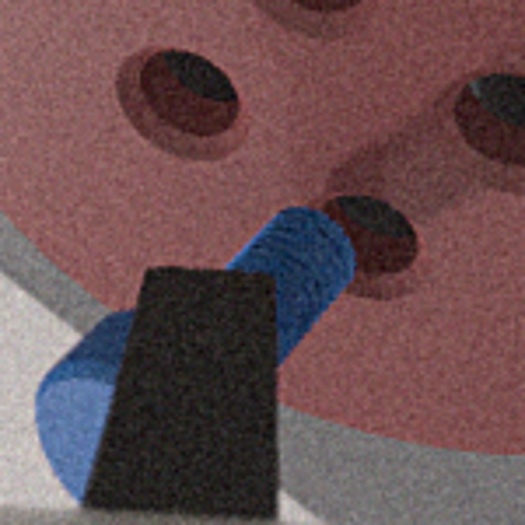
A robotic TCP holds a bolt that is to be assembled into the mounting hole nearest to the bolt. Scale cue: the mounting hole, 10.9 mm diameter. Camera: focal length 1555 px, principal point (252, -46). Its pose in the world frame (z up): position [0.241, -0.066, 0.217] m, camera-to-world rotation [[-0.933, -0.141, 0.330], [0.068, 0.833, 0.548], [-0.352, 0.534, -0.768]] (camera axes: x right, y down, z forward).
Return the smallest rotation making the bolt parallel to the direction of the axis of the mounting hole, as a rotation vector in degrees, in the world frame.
[-6, -10, 0]
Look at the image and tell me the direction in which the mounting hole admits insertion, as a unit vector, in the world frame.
[0.00, 0.00, -1.00]
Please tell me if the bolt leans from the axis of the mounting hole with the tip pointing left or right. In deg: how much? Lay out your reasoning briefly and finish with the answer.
Tip at (313, 246)
10 mm back along its center line: (261, 305)
If it were straight, that would be at (279, 319)
The difference has a component of 22.2 px left
At about 10.8 px/mm, that's 22.2 / 10.8 = 2.1 mm
Its tail end leans asin(2.1 / 10) = 12° that way, so its tip points right
So: right, 12°
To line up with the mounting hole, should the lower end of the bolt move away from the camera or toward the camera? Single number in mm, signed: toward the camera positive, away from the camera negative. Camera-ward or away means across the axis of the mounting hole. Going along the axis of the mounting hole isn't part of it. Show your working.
Tip at (313, 246), mounting hole at (361, 247)
Gap along the axis ≈ 4.5 mm
Pushed straight in, it lands at (328, 216)
Its miss has a component of 13.4 px toward the camera
Scale that way ≈ 6.86 px/mm
Offset = 13.4 / 6.86 = 2.0 mm
So: -2.0
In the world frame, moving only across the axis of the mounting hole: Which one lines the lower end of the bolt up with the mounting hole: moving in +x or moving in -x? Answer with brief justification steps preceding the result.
Move right ≈ 4.3 mm, along [-0.94, 0.34, 0.00]
Move away from the camera ≈ 1.9 mm, along [0.34, 0.94, 0.00]
x: 4.3 × -0.94 + 1.9 × 0.34 = -3.4 mm
So: -x
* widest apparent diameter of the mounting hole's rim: 109 px
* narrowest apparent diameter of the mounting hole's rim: 73 px
